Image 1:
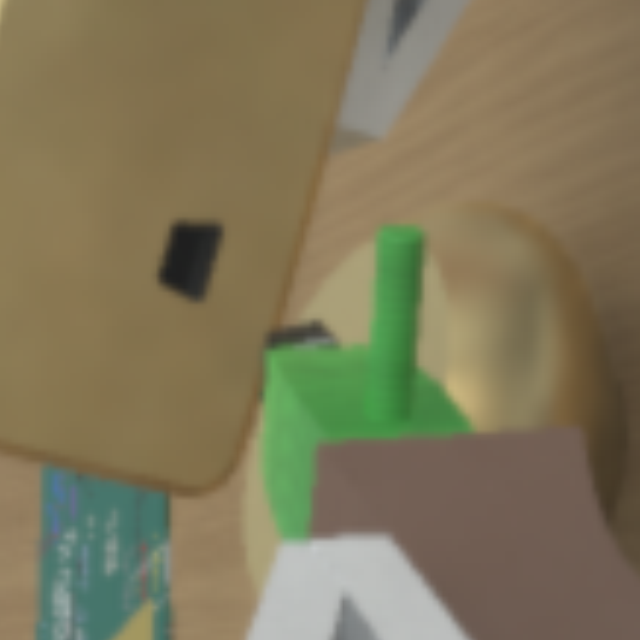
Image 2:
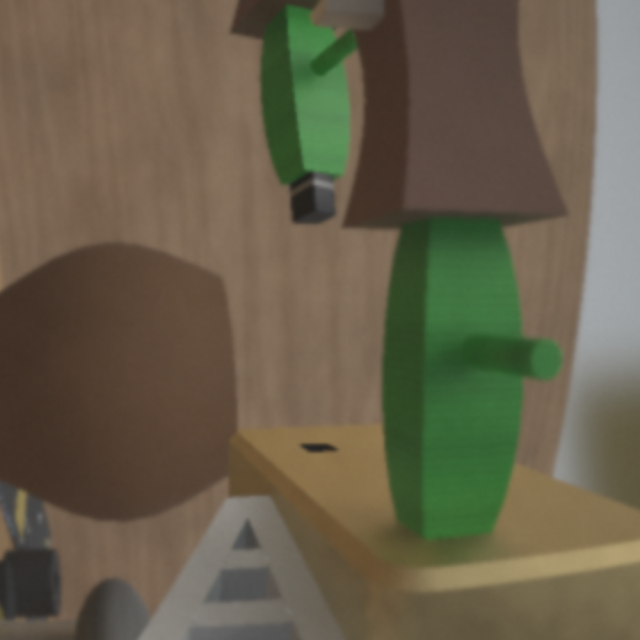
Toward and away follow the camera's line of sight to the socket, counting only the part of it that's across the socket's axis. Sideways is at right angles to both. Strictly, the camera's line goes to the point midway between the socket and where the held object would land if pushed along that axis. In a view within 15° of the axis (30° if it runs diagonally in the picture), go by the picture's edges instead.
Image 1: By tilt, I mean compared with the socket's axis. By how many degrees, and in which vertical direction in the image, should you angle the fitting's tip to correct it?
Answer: 10° down
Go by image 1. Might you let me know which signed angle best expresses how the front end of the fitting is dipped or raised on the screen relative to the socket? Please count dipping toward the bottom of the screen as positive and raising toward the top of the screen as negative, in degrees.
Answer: -10°
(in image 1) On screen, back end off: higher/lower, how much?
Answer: Lower, 10°
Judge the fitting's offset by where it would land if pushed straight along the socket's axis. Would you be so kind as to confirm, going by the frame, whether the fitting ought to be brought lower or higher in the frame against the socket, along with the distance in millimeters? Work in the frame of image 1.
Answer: Higher, 3.2 mm
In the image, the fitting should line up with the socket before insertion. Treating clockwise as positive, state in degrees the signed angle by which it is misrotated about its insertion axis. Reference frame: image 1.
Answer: -16°
